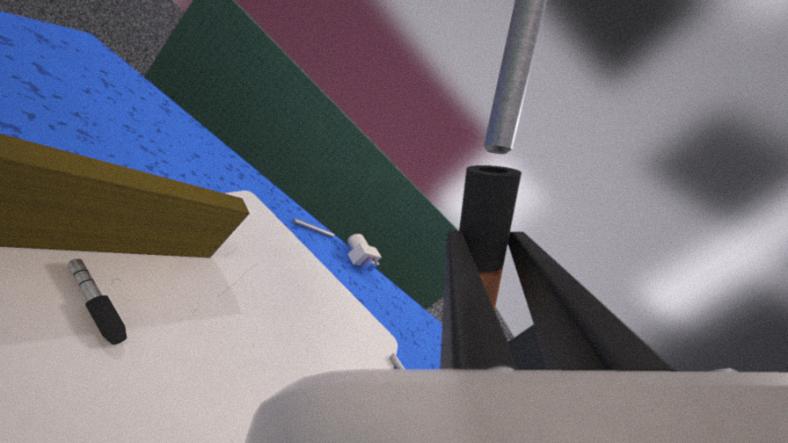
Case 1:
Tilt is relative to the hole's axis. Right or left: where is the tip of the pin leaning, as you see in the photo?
left

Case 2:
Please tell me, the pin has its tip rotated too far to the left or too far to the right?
Too far to the left.

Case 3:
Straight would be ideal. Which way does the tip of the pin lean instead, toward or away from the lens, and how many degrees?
Toward the lens, 15.2°

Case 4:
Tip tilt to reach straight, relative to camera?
15.2° away from the camera.

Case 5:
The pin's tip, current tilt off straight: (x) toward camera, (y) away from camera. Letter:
x
